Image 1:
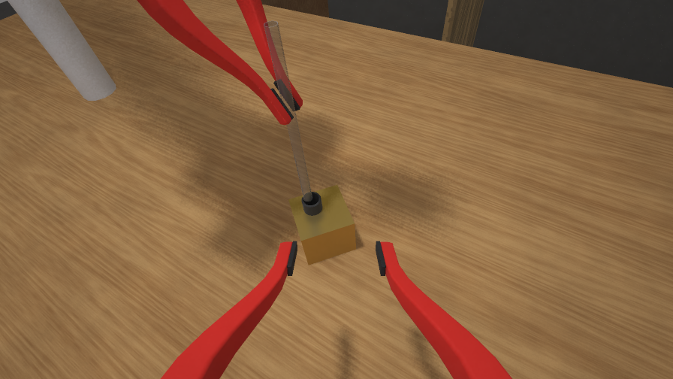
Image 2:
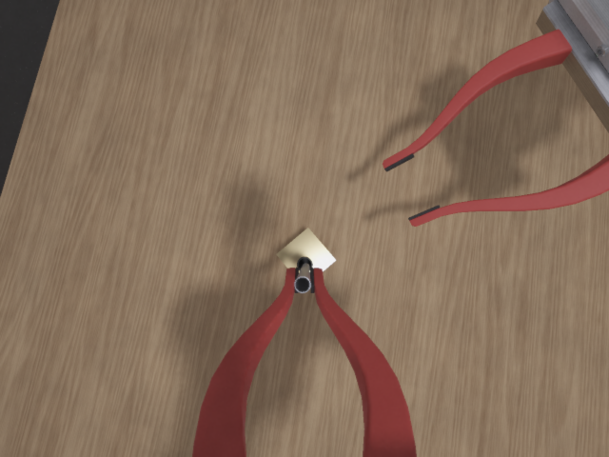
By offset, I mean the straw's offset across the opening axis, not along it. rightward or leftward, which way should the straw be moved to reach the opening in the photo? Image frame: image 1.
rightward
